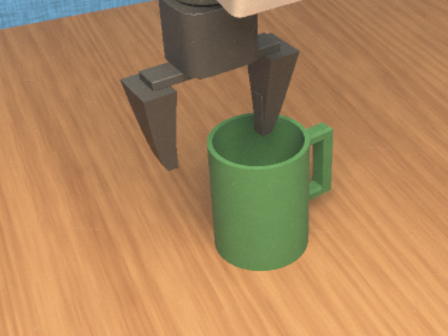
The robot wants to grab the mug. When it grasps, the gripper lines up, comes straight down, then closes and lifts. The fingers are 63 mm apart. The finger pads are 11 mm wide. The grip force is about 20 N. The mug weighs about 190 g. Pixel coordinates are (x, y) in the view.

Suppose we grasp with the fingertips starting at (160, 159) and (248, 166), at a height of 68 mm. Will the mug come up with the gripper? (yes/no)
yes
